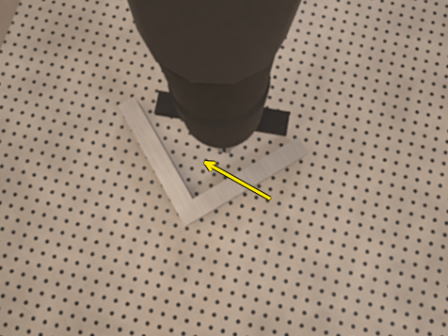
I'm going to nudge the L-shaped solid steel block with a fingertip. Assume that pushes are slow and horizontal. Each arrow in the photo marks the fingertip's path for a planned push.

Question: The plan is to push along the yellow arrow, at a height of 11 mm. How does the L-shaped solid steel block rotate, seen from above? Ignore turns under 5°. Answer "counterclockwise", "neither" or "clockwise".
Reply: counterclockwise
